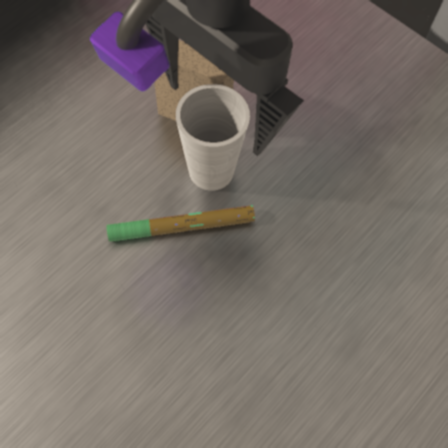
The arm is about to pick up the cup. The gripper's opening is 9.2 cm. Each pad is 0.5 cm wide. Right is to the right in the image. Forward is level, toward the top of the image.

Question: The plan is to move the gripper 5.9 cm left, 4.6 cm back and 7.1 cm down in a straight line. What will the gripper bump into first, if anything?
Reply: Nothing
